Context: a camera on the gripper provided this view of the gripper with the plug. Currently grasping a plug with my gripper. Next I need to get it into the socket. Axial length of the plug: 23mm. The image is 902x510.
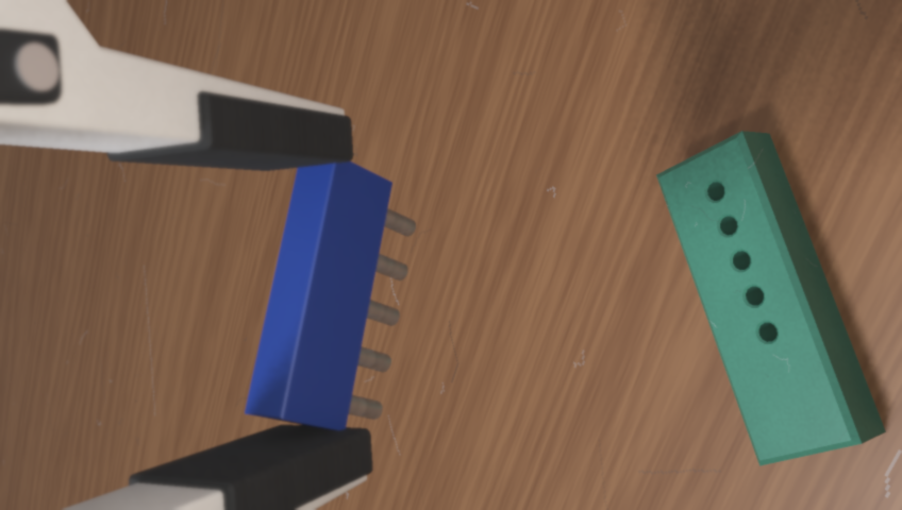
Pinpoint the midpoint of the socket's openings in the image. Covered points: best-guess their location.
(740, 260)

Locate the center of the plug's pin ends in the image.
(392, 317)

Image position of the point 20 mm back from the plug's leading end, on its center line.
(306, 287)

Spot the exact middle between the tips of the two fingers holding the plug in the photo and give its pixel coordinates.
(316, 296)

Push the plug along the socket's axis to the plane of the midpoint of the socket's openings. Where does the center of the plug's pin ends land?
(648, 284)

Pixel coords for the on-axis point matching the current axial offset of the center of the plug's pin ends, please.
(490, 288)

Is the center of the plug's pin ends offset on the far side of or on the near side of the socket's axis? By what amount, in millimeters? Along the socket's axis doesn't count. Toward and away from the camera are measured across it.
Far side, 24 mm

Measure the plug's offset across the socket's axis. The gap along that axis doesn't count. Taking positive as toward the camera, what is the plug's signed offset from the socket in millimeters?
-24 mm

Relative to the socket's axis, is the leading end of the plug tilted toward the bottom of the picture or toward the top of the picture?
Down

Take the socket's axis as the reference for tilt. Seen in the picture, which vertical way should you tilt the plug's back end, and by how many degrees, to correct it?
Down, 18°

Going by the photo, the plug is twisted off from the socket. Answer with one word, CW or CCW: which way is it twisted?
CW

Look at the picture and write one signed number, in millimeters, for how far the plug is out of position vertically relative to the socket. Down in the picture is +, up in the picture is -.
+3 mm

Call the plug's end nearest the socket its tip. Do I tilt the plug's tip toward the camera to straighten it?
Yes.
